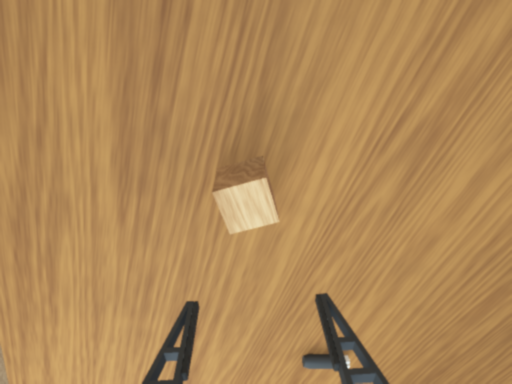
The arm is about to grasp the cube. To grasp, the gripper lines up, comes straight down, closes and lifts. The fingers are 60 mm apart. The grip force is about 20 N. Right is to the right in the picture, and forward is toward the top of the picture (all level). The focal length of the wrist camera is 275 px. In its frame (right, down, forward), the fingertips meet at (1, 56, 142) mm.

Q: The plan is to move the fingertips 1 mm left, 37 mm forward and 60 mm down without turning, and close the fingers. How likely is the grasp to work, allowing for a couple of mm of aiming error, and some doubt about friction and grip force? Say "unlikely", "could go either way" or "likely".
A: likely

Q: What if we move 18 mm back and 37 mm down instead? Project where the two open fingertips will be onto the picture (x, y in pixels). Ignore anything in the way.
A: (209, 274) and (299, 269)

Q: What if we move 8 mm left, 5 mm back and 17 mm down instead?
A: (190, 284) and (294, 279)

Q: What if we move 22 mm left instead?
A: (155, 305) and (272, 298)
